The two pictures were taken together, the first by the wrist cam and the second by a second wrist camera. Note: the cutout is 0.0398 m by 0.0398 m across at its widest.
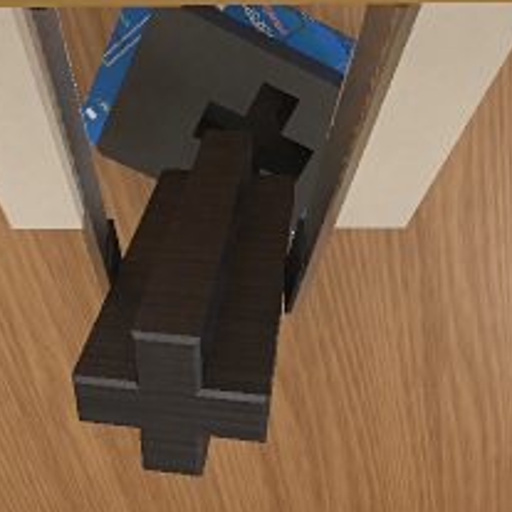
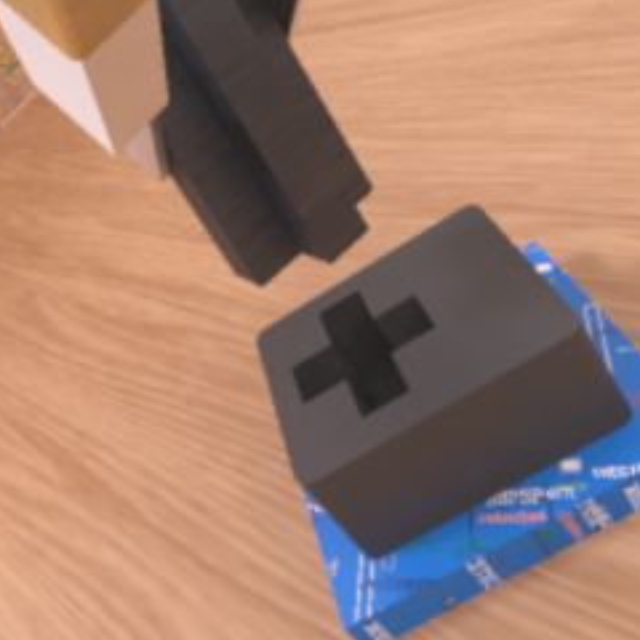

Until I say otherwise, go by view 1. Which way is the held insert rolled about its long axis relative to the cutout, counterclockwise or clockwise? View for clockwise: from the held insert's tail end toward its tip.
Counterclockwise
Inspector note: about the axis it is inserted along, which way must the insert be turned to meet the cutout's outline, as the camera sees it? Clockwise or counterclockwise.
clockwise
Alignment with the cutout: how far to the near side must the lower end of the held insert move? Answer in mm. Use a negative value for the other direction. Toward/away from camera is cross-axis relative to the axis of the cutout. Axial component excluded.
3.1
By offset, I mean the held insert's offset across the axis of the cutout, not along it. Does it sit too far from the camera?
Yes.
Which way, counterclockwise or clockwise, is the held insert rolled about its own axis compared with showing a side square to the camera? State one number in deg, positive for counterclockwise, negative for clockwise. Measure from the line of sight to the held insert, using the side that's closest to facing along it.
13
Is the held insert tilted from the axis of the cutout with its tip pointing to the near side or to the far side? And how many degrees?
7 degrees to the near side
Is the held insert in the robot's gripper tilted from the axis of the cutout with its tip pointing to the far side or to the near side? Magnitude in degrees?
7 degrees to the near side
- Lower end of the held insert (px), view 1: (228, 190)
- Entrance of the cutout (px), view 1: (253, 143)
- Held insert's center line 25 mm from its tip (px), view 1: (217, 233)
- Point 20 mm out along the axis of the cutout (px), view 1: (255, 162)
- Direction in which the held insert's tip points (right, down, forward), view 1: [0.18, -0.60, 0.78]
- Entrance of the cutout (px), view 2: (360, 348)
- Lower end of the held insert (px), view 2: (306, 234)
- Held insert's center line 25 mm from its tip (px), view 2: (257, 155)
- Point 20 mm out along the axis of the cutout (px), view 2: (323, 300)
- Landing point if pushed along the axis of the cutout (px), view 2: (370, 320)
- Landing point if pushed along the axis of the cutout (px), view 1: (229, 153)
